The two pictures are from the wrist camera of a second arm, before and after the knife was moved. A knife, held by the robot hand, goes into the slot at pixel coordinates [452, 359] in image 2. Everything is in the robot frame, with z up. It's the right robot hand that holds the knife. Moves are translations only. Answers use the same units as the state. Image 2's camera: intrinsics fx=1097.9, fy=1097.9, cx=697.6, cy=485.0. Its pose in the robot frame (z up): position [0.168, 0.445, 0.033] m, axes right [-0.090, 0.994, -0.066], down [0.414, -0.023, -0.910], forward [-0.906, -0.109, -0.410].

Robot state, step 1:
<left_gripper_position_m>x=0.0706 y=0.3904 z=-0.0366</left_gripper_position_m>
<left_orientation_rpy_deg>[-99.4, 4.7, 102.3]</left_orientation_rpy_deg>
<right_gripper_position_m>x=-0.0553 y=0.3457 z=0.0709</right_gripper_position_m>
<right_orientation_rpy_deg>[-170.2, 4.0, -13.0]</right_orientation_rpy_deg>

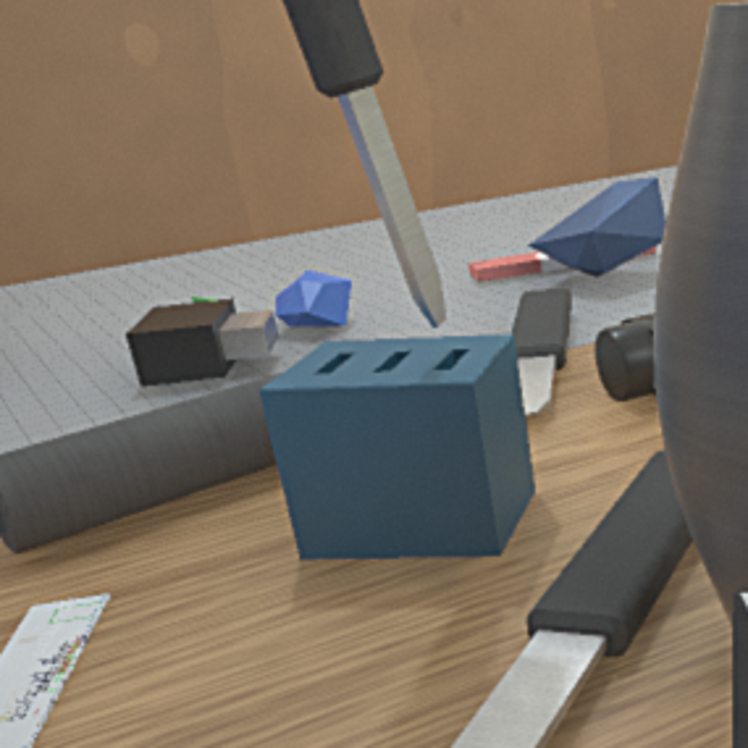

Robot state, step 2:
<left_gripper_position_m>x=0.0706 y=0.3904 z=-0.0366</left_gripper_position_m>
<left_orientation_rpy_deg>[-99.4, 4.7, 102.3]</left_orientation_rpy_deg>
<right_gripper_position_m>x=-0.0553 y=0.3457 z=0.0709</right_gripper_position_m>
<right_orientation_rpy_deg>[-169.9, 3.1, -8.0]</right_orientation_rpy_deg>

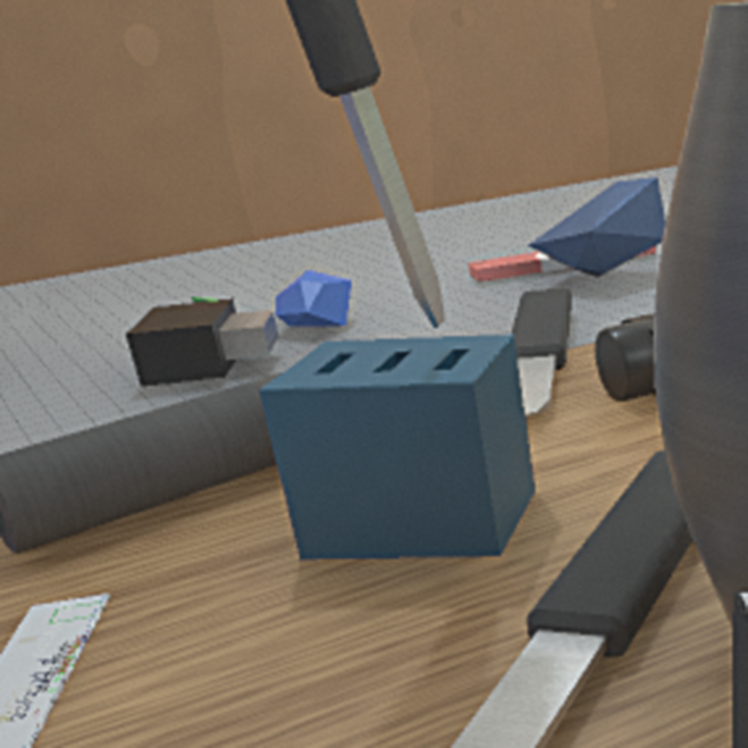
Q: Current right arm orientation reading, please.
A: [-169.9, 3.1, -8.0]

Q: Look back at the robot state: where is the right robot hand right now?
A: x=-0.0553 y=0.3457 z=0.0709
